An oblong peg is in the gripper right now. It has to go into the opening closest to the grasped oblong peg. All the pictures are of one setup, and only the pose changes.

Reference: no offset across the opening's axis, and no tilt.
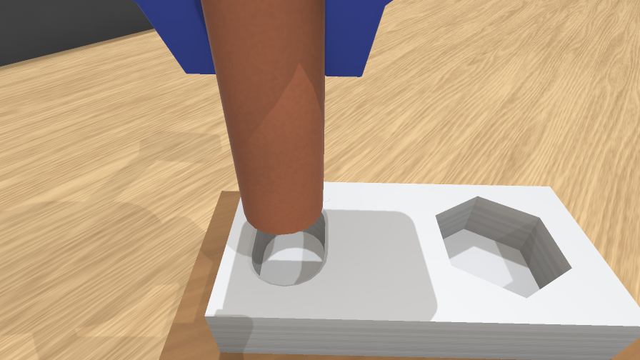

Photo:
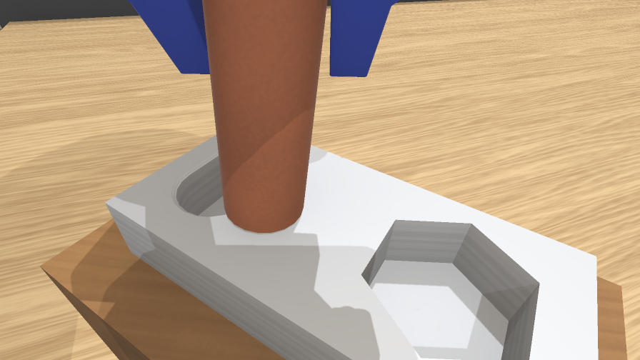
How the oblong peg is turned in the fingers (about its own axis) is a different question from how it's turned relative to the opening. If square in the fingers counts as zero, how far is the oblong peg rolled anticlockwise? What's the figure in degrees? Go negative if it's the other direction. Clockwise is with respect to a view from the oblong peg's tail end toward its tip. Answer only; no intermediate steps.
0

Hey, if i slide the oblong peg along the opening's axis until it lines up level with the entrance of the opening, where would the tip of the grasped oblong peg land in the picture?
[268, 191]

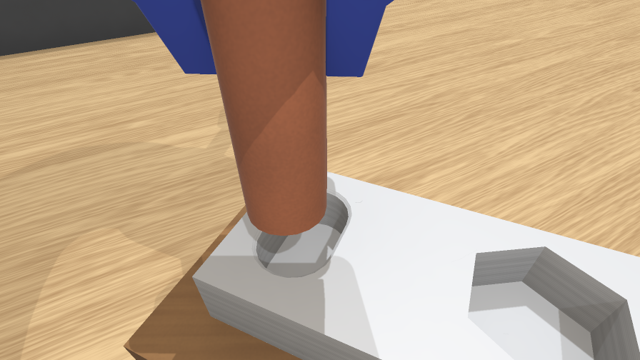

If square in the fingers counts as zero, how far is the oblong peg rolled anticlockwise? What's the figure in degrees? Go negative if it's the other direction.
0

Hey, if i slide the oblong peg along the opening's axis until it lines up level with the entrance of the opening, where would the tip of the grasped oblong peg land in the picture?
[292, 222]

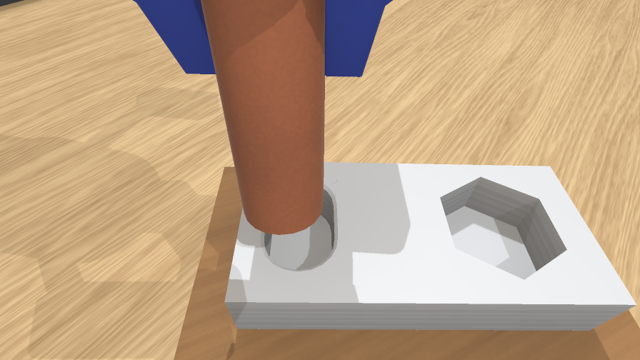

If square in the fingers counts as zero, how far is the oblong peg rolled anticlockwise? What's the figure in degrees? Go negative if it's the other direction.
0

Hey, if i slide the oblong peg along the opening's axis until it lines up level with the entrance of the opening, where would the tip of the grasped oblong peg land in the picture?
[289, 226]

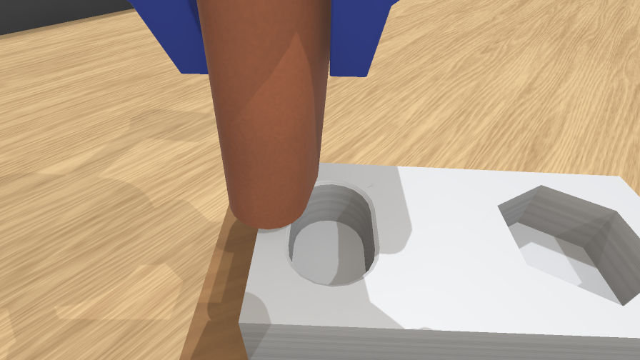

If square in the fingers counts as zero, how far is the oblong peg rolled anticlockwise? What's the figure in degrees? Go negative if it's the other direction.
-12

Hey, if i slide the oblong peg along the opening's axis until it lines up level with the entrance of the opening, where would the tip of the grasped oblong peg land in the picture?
[277, 193]
